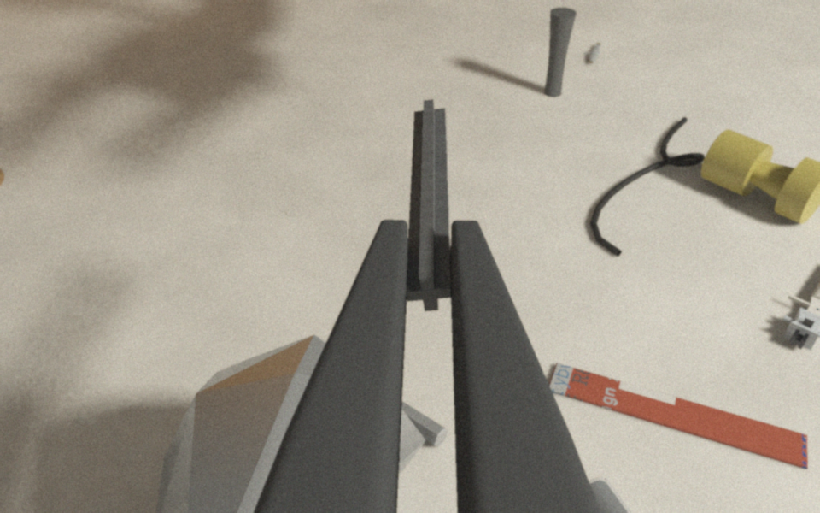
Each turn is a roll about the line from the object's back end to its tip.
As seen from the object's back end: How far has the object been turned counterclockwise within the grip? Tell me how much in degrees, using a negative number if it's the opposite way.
7.2

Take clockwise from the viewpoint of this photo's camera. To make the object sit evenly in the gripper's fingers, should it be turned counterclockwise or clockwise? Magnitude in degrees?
7.2 deg clockwise
